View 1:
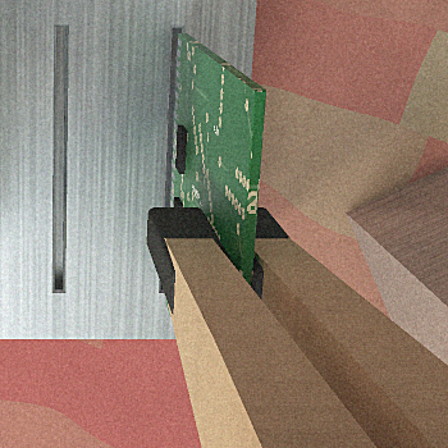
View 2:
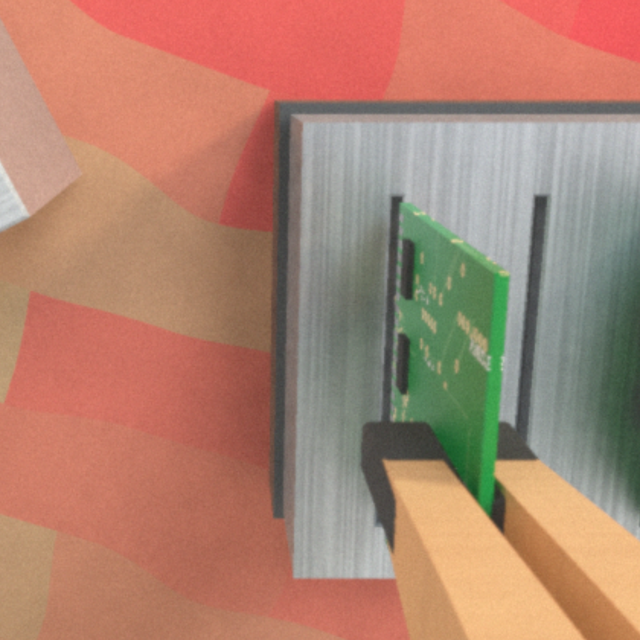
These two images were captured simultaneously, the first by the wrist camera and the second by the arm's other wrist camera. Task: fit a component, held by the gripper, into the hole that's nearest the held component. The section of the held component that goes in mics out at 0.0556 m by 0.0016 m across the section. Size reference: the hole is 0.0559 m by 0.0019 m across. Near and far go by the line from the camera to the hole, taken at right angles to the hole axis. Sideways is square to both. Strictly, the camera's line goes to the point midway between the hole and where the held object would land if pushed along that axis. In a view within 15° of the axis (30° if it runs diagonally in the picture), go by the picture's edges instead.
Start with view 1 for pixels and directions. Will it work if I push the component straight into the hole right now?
Yes. It's lined up and straight, so guide it straight in.
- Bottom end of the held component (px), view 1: (175, 174)
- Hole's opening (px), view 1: (171, 164)
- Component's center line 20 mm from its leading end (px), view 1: (192, 204)
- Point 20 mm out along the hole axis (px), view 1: (187, 192)
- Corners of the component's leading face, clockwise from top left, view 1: (177, 37), (186, 37), (173, 299), (165, 299)
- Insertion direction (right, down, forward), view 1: [0.00, -0.29, 0.96]
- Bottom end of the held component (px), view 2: (396, 378)
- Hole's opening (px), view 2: (389, 368)
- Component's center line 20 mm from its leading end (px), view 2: (418, 415)
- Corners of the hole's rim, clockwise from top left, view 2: (391, 200), (403, 200), (388, 522), (377, 522)
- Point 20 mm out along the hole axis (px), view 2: (409, 402)
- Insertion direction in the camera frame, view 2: [0.00, -0.29, 0.96]
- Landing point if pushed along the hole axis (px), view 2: (390, 367)
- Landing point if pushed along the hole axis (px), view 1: (170, 165)
